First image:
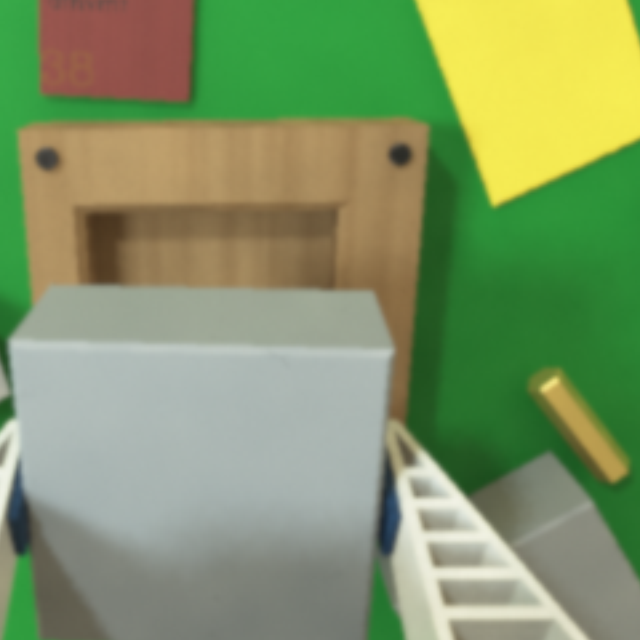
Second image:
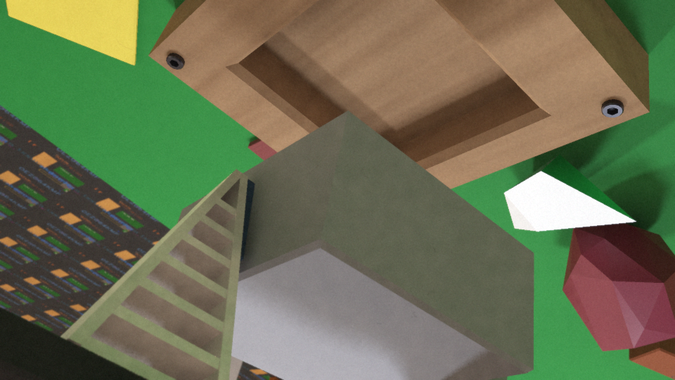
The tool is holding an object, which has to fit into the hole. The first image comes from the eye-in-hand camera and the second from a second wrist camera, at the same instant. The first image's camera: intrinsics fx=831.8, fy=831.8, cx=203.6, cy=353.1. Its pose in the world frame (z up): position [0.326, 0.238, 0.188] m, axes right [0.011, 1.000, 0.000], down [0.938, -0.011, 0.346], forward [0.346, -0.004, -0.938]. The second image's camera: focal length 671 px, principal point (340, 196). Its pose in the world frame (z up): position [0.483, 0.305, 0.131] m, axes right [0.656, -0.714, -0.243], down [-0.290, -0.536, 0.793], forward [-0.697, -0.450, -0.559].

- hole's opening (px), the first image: (212, 334)
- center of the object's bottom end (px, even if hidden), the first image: (210, 428)
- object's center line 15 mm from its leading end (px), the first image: (204, 474)
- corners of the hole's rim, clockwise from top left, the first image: (83, 214), (340, 211), (329, 442), (97, 445)
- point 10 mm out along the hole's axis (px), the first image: (213, 350)
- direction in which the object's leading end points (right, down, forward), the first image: [0.07, -0.39, 0.92]
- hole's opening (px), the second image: (381, 90)
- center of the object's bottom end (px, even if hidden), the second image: (353, 226)
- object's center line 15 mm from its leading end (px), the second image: (341, 292)
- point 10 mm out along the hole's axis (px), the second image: (372, 120)
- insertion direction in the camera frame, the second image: [0.24, -0.79, 0.56]
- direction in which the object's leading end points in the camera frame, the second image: [0.16, -0.81, 0.56]
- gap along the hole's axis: 41 mm
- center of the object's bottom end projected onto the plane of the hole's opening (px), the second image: (392, 87)
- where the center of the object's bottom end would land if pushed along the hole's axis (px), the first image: (208, 347)

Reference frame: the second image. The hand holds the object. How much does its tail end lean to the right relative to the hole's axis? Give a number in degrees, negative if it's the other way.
+5

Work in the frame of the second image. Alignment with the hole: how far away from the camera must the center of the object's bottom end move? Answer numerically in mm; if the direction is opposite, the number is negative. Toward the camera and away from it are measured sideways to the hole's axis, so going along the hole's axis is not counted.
+2

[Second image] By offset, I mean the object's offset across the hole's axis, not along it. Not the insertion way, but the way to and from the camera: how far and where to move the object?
2 mm farther from the camera

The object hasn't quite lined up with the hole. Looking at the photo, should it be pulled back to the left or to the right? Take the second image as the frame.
It should be pulled back to the left.

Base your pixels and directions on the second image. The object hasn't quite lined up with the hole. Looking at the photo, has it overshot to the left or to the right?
It has overshot to the right.

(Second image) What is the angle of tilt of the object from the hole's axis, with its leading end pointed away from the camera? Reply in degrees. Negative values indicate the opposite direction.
0

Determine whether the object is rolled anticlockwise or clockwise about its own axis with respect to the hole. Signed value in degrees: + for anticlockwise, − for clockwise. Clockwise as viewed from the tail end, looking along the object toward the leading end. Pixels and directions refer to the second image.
-1
